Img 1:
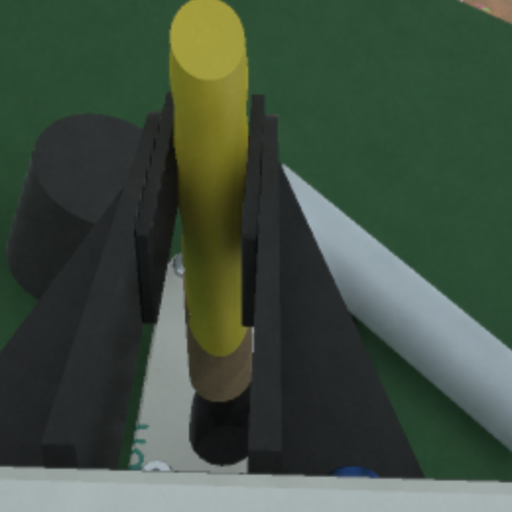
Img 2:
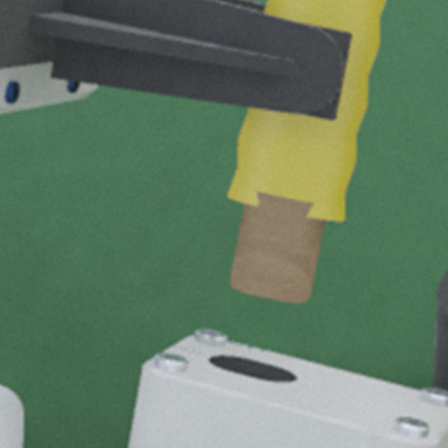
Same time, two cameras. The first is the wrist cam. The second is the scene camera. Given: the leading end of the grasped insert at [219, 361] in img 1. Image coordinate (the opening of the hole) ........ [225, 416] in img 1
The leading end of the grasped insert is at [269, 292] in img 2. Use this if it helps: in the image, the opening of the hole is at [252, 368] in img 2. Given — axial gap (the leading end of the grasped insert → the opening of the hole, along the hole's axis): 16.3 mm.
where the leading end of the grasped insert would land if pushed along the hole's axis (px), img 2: [254, 367]
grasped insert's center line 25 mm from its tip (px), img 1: [216, 266]
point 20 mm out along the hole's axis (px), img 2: [270, 275]

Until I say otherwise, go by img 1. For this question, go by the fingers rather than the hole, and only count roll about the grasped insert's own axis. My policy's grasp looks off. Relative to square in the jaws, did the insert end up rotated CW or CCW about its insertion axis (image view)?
CCW
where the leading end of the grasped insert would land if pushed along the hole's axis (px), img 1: [220, 415]

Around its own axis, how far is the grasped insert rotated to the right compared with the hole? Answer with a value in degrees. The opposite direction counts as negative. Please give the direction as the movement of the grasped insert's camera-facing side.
+9

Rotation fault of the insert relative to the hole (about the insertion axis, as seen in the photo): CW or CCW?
CCW

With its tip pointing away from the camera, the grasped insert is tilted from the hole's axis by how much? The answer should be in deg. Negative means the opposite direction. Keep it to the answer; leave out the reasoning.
0
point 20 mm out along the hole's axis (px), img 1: [224, 349]
